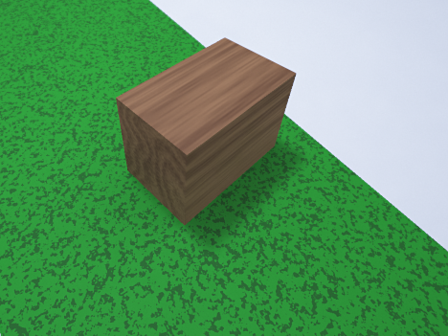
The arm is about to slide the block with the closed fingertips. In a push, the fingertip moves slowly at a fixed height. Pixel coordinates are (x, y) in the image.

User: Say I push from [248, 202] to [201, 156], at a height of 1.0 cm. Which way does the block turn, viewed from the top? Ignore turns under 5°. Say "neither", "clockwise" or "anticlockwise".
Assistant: clockwise
